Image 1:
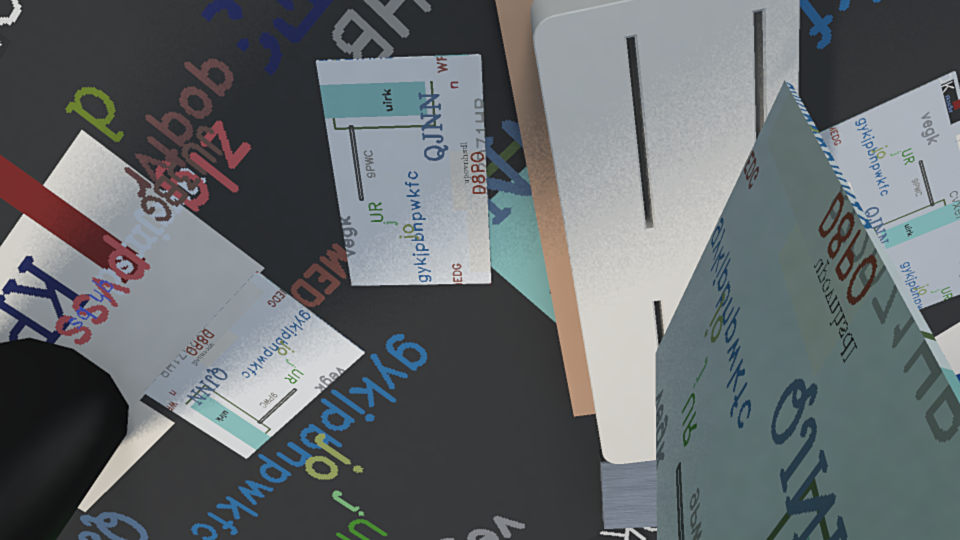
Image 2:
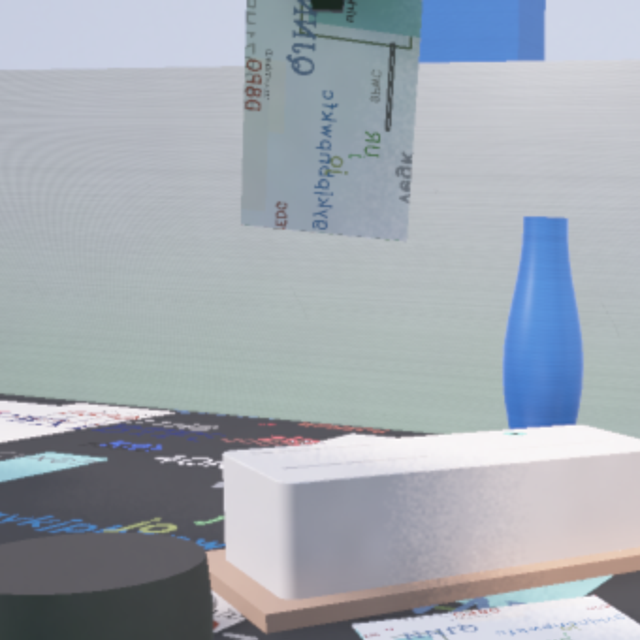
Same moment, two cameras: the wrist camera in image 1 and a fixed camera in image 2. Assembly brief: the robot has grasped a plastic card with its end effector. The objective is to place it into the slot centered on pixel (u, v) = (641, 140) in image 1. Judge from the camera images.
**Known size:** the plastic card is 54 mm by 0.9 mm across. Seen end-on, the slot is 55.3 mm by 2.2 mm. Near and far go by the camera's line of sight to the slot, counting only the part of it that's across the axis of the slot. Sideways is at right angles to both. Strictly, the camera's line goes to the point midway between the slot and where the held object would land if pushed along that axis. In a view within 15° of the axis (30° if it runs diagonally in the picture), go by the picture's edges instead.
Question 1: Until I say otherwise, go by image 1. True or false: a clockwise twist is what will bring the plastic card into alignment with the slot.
False

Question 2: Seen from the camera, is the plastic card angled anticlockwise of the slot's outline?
No

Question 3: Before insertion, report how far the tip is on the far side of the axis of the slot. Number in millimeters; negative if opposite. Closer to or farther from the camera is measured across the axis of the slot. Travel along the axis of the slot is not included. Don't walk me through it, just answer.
-10.6

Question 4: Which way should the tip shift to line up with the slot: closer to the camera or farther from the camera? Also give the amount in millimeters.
10.6 mm farther
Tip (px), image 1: (714, 234)
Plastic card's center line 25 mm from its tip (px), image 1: (727, 320)
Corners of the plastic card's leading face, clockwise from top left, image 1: (780, 88), (786, 90), (662, 348), (657, 347)
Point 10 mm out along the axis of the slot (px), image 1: (647, 153)
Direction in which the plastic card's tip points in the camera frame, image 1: [0.20, -0.52, 0.83]
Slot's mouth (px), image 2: (361, 461)
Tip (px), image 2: (325, 233)
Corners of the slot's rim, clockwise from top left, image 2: (283, 467), (430, 455), (433, 456), (285, 468)
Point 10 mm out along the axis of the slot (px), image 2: (361, 433)
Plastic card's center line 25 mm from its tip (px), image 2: (328, 157)
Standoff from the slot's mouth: 79.2 mm
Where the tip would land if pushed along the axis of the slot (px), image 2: (328, 464)
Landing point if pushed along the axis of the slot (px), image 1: (641, 98)

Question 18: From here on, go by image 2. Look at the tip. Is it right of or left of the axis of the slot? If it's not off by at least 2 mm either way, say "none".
Left

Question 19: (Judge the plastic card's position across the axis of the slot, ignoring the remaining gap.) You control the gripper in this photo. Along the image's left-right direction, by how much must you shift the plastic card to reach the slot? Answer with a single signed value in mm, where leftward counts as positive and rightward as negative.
-11.2 mm

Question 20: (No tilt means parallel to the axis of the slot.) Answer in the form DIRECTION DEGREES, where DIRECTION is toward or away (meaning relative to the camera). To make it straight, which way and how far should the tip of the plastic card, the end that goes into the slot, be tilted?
toward 9

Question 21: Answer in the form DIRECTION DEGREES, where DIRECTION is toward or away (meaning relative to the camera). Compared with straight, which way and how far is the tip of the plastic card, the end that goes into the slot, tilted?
away 9
